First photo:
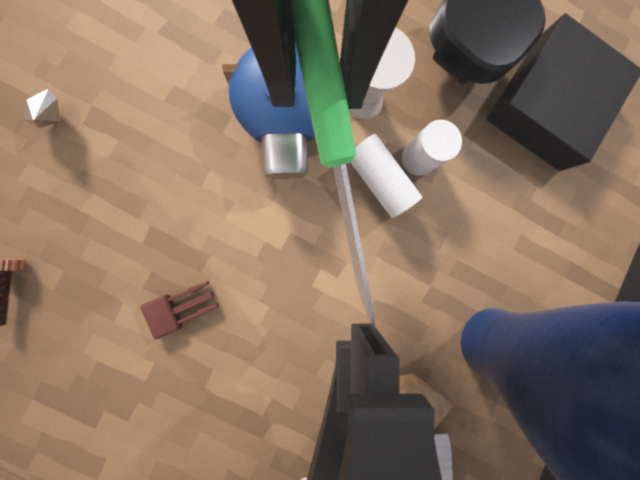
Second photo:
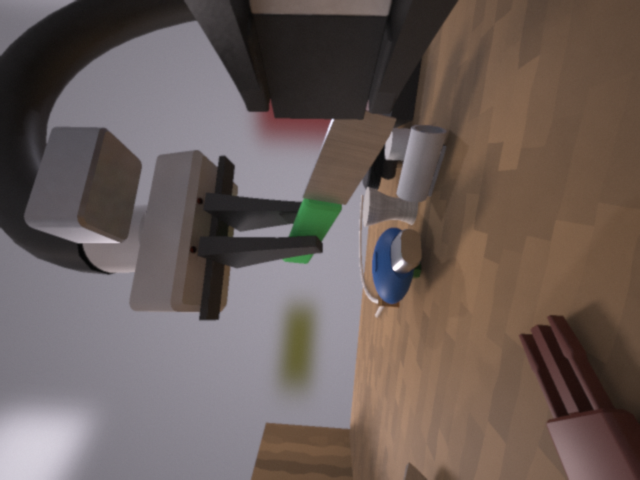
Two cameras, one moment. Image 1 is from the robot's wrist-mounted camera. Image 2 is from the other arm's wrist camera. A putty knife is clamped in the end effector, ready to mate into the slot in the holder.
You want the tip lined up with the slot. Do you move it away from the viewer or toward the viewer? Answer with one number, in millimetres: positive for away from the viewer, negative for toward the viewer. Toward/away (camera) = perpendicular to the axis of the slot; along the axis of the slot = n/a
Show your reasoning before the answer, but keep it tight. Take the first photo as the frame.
The first photo: tip at (367, 312), slot at (371, 337)
The second photo: tip at (370, 111), slot at (319, 110)
Let g be the gap along the axis, d the offset away from the first photo's camera, and s the offset to the right in the first photo
s ≈ -1.5 mm
In the first photo it looks 9.7 mm out along the axis: 0.95 g + 0.3 d = 9.7
In the second photo it looks 20.6 mm across the axis (right is positive): 0.98 d - 0.2 s = 20.6
Solving: g = 3.7 mm, d = 20.7 mm
Answer: -20.7

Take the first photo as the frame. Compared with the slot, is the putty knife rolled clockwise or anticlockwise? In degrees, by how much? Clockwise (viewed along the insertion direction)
0 degrees

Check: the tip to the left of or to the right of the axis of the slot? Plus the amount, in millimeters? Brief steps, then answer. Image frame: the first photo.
Tip at (367, 312), slot at (371, 337)
Gap along the axis ≈ 3.6 mm
Pushed straight in, it lands at (367, 321)
Its miss has a component of 4.0 px to the left
Scale that way ≈ 2.71 px/mm
Offset = 4.0 / 2.71 = 1.5 mm
Answer: Left, 1.5 mm

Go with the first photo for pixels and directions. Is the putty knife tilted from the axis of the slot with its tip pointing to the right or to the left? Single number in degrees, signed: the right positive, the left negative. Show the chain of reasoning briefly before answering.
Tip at (367, 312)
50 mm back along its center line: (343, 193)
If it were straight, that would be at (368, 192)
The difference has a component of 22.7 px to the left
At about 2.56 px/mm, that's 22.7 / 2.56 = 8.9 mm
Its back end leans asin(8.9 / 50) = 10° that way, so its tip points to the right
Answer: 10

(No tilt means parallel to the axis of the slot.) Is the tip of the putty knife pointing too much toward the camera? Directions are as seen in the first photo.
No
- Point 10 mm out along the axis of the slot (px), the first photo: (371, 307)
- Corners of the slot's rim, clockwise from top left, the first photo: (359, 325), (367, 325), (387, 354), (375, 353)
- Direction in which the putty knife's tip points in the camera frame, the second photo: [0.29, -0.48, -0.83]
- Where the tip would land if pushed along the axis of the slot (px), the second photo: (371, 105)
